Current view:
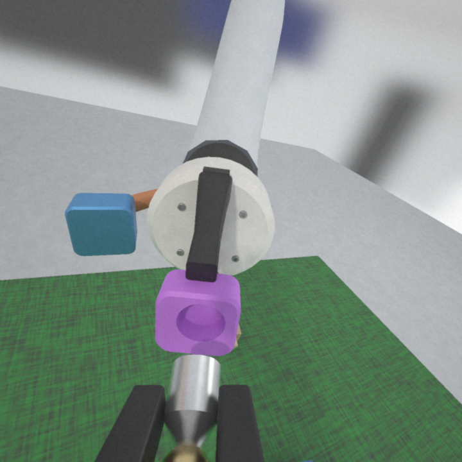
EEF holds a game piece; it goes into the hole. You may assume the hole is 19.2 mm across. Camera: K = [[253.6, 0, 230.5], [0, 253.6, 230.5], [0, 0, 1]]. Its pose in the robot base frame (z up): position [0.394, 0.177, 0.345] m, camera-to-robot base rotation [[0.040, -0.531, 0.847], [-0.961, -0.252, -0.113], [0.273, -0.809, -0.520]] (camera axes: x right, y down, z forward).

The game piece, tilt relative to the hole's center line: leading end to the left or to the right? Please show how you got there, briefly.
Leading end at (197, 365)
20 mm back along its center line: (188, 439)
If it were straight, that would be at (188, 431)
The difference has a component of 2.0 px to the right
At about 3.68 px/mm, that's 2.0 / 3.68 = 0.5 mm
Its back end leans asin(0.5 / 20) = 1° that way, so its leading end points to the left
Final answer: left
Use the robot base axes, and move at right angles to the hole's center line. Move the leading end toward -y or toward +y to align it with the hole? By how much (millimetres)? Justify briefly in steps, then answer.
Move to the right ≈ -0.8 mm, along [0.02, -0.99, 0.12]
Move further from the camera ≈ -3.4 mm, along [-0.14, -0.13, -0.98]
y: -0.8 × -0.99 + -3.4 × -0.13 = 1.2 mm
Final answer: 1.2 mm +y
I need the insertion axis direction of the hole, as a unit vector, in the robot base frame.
[0.99, 0.00, -0.14]
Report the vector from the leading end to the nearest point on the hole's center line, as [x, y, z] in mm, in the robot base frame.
[0.5, 1.2, 3.3]
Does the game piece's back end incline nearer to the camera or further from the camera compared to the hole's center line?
further
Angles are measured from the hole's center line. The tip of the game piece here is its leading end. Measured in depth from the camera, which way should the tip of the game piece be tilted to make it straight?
Away from the camera
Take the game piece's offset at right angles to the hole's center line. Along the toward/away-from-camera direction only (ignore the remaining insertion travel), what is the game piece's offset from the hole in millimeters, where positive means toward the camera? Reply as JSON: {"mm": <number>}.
{"mm": -3.4}
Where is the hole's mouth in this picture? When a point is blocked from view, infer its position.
(200, 323)
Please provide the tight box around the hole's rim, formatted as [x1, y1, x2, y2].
[176, 303, 225, 341]
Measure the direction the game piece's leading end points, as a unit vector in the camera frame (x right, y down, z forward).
[0.01, -0.61, 0.79]
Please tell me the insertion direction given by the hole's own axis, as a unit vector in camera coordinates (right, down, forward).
[0.00, -0.41, 0.91]
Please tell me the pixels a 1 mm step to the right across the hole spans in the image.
2.6
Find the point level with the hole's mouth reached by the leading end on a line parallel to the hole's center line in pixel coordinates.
(201, 330)
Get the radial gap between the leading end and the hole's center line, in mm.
3.5
